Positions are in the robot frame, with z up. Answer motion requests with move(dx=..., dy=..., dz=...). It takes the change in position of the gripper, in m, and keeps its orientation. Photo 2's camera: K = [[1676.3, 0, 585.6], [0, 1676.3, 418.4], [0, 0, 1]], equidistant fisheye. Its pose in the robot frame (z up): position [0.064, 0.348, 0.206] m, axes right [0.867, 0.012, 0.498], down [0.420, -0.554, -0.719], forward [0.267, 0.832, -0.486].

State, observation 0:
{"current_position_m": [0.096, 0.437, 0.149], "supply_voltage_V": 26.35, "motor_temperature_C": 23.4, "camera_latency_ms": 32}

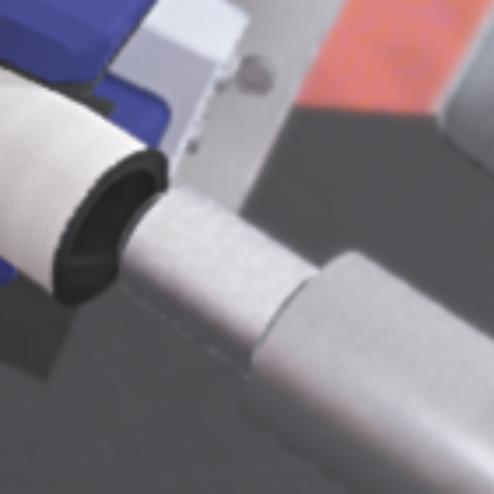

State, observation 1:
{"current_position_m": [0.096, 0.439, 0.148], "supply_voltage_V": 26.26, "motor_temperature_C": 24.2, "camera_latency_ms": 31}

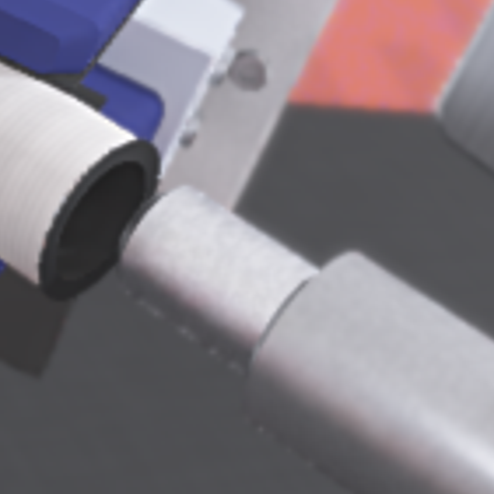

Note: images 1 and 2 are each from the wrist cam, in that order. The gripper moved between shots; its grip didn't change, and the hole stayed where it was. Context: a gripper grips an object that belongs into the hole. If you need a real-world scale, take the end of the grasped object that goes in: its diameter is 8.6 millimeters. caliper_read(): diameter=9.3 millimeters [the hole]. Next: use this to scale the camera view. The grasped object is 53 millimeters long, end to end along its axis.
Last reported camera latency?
31 ms
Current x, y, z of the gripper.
[0.096, 0.439, 0.148]
